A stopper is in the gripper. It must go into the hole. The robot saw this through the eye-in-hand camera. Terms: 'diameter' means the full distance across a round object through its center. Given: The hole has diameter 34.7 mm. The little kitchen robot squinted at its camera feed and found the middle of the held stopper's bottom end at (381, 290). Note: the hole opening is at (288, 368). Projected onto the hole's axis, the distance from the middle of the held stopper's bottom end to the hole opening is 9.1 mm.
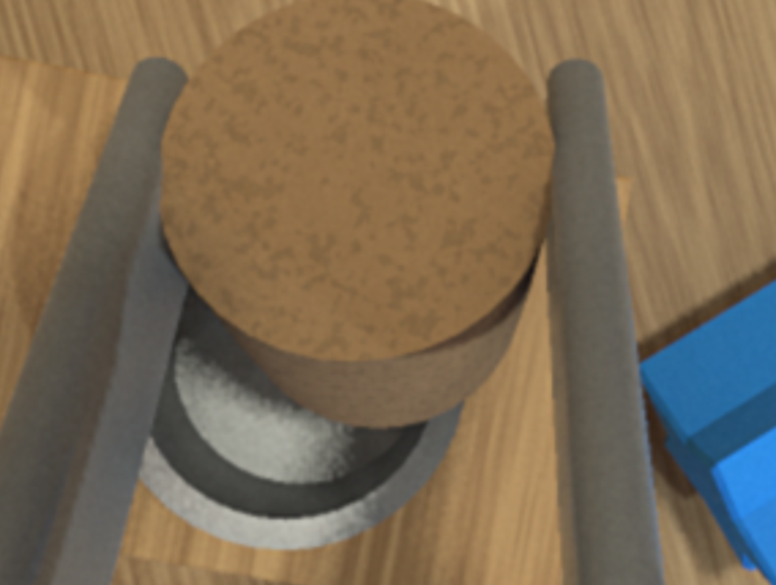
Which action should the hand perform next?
Tilt the stopper's rear end 4 degrees right and 18 degrees toward the bottom of the picture, pivoting on its leading end. Shift the stopper 10.7 mm left and 9.1 mm toward the bottom of the picture. Then slide it straight in.
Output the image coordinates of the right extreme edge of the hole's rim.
(438, 368)
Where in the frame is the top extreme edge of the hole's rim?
(288, 218)
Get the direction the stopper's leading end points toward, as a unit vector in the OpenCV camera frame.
[-0.04, 0.34, 0.94]
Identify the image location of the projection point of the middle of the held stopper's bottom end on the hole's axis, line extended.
(283, 372)
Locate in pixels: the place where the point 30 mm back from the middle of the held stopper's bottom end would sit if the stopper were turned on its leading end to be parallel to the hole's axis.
(382, 290)
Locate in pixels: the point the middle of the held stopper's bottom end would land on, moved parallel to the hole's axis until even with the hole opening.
(381, 290)
